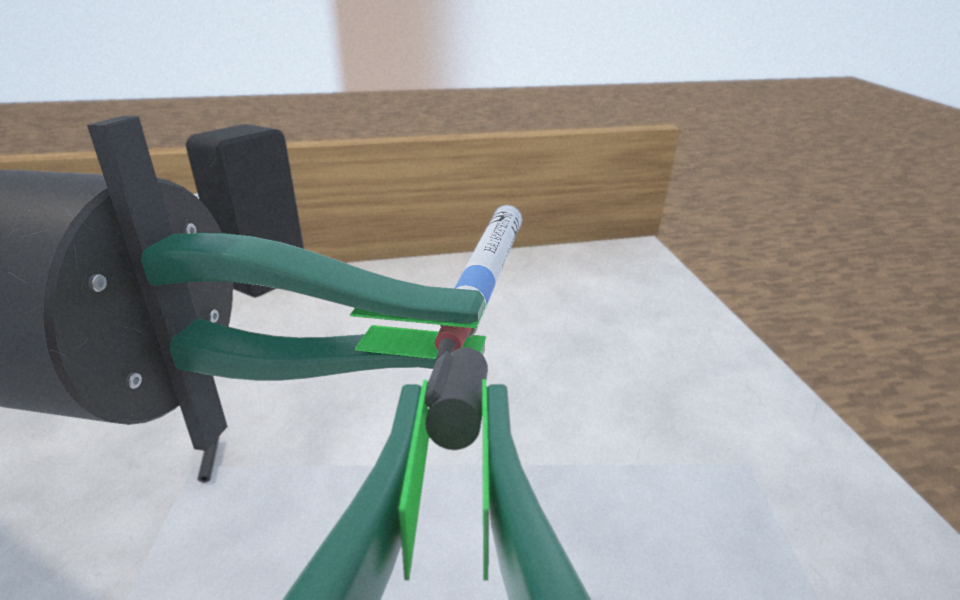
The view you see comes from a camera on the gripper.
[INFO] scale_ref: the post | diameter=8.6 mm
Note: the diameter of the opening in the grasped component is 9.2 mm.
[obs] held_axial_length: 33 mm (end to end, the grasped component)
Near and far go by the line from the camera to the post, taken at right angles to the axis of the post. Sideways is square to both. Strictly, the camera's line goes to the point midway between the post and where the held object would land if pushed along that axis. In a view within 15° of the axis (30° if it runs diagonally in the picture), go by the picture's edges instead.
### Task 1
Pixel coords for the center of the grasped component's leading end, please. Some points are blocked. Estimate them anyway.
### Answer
(466, 367)
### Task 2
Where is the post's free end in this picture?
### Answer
(440, 360)
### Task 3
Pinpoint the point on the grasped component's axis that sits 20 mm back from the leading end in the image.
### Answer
(459, 398)
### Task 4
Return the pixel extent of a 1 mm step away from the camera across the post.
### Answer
2.9
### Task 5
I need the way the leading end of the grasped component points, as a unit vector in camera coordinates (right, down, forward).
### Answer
[0.06, -0.22, 0.97]
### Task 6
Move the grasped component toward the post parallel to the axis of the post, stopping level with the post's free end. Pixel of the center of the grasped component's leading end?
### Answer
(473, 349)
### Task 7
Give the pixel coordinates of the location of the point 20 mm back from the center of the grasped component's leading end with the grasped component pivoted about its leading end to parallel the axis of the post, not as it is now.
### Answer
(446, 418)
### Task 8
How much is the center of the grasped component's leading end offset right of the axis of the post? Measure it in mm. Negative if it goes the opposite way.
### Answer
+7.1
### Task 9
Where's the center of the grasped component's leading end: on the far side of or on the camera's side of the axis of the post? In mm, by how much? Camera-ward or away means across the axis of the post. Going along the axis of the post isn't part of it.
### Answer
Camera's side, 7.6 mm
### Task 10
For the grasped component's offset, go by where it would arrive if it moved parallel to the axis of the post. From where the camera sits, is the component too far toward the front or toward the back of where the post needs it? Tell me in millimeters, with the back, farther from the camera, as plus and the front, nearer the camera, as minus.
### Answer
-7.6 mm
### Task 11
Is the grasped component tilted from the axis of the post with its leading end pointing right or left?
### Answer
Left
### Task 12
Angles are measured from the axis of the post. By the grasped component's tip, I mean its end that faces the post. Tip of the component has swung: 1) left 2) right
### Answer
1
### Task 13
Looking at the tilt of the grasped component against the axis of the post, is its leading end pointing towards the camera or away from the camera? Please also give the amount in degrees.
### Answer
Away, 18 degrees
